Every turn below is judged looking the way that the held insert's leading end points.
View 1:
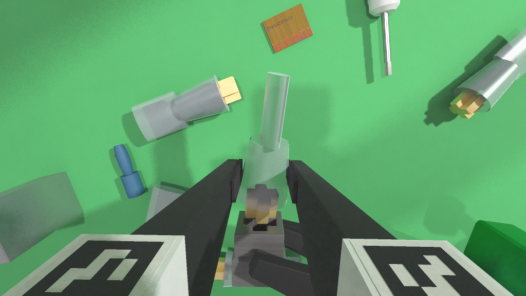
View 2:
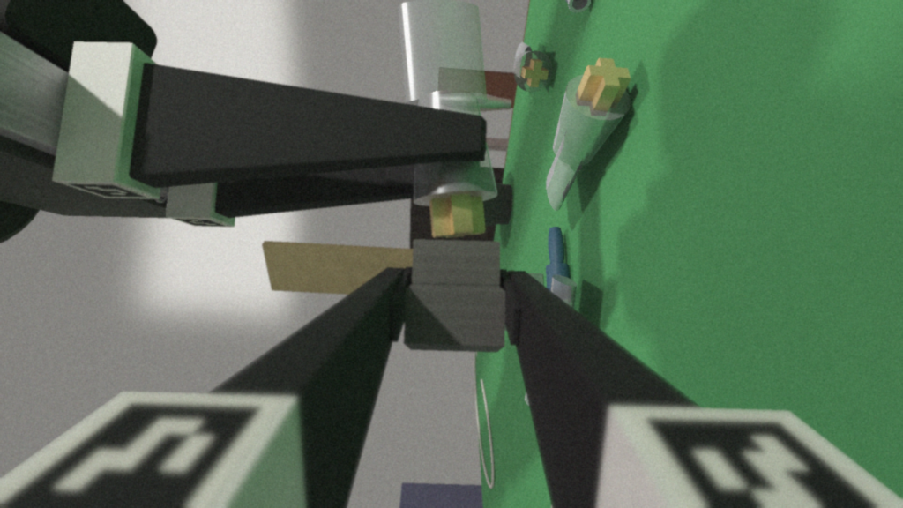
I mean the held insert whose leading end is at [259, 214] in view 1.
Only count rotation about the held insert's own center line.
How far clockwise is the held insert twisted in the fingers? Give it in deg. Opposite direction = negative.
-10
